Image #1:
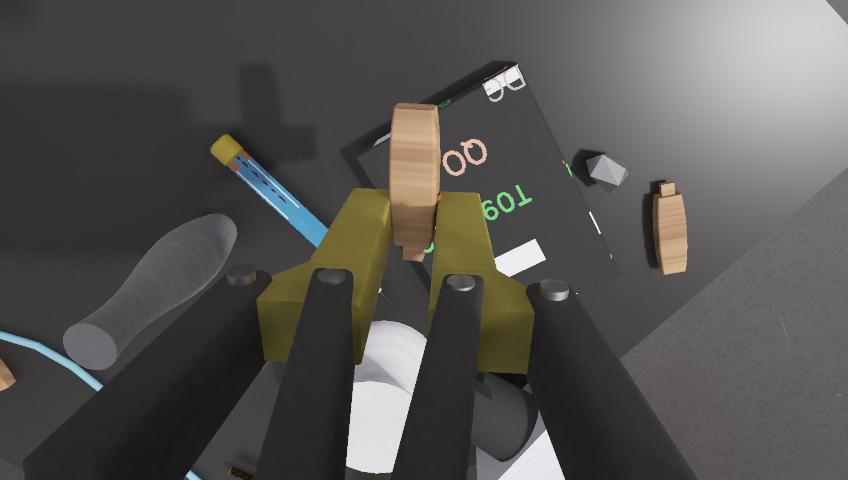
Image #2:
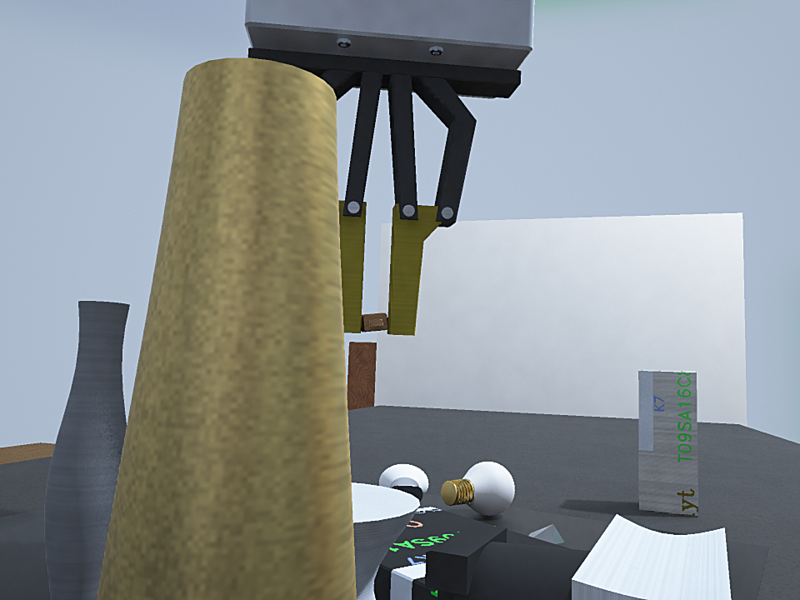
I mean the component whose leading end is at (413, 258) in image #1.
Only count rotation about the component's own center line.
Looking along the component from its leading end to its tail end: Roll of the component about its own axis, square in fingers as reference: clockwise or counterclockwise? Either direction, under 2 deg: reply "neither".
Counterclockwise
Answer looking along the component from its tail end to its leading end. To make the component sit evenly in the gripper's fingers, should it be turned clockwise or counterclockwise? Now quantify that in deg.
7 deg counterclockwise
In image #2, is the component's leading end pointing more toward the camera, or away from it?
Toward
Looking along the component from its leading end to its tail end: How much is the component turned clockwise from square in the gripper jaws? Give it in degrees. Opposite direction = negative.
-7
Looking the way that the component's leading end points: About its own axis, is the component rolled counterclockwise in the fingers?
No
